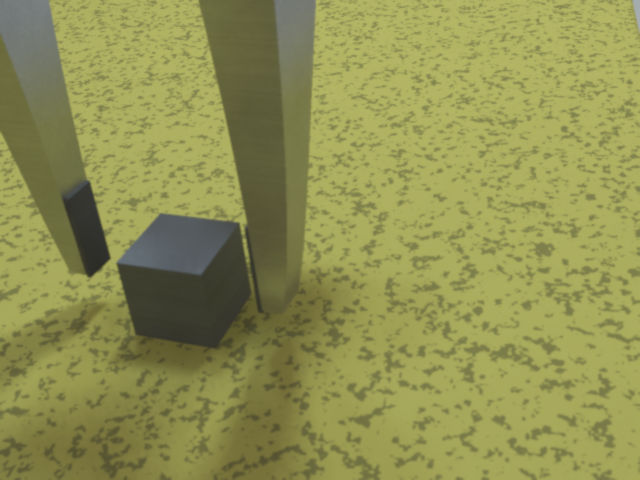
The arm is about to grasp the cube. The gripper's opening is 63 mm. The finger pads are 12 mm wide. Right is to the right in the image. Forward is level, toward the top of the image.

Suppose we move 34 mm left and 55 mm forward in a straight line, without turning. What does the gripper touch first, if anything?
The cube
